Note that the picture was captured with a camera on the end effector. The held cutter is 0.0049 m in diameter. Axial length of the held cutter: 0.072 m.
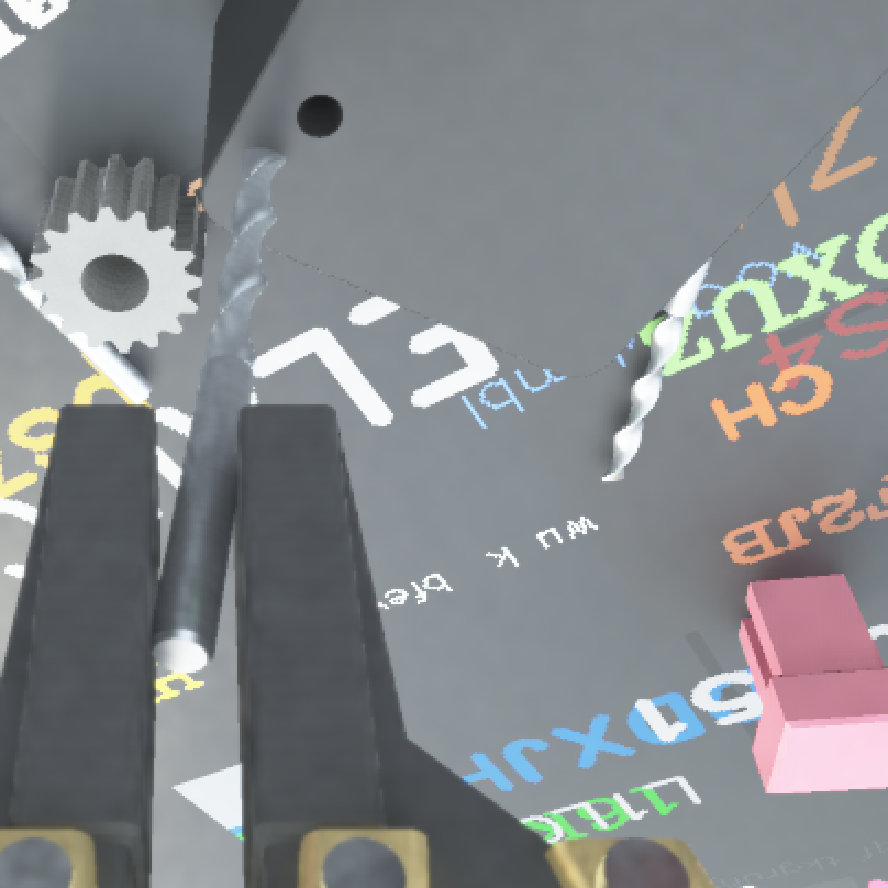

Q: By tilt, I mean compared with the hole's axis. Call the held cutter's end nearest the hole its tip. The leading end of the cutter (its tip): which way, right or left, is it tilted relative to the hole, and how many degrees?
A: Right, 4°

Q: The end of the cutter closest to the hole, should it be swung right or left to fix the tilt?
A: It should be swung left.

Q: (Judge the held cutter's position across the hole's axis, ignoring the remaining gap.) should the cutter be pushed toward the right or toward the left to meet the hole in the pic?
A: toward the right

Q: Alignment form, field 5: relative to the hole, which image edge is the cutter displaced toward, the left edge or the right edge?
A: Left edge

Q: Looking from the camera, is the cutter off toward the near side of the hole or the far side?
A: Far side
